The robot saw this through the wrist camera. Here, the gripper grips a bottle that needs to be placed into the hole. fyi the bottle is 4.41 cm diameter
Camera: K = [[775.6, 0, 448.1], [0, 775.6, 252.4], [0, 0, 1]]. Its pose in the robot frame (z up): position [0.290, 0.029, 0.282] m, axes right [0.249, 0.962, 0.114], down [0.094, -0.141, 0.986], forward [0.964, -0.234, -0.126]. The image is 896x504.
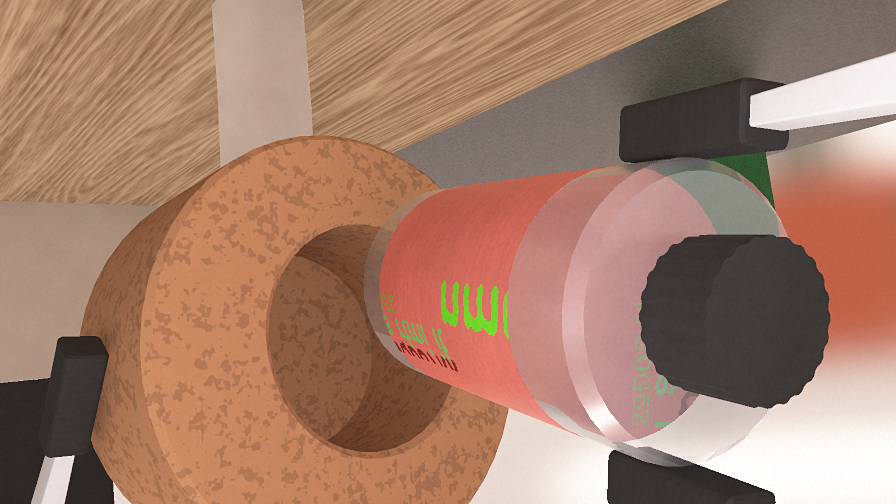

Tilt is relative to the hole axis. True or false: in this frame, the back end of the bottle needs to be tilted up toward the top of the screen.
True
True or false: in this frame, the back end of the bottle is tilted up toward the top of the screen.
False
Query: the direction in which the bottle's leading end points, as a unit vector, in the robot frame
[0.76, -0.62, -0.18]
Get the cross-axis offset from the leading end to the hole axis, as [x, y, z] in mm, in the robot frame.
[-12.2, -8.3, 10.0]
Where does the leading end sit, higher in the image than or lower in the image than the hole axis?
Higher
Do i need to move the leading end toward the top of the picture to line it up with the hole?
No
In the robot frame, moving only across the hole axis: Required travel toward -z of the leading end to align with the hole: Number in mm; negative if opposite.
-10.0
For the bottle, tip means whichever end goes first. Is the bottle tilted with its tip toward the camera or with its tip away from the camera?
It's tilted 17° with its tip away from the camera.
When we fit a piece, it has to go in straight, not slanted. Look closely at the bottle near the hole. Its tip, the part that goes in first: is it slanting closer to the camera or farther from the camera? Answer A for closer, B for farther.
B
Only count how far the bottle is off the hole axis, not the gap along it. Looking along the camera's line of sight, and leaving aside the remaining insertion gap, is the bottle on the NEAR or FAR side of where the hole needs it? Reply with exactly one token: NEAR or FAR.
FAR
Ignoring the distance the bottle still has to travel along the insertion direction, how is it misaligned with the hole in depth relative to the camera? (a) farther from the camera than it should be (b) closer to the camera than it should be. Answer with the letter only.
a
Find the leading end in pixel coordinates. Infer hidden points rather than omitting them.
[449, 282]
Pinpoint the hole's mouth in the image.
[375, 334]
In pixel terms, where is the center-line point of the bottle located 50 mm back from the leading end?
[570, 297]
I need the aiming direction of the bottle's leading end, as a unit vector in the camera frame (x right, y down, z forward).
[-0.43, -0.02, 0.90]
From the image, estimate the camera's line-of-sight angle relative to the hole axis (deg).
36°
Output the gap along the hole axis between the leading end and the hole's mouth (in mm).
11.2 mm
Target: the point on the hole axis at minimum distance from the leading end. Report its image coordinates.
[404, 328]
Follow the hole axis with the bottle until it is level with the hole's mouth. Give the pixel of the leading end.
[419, 289]
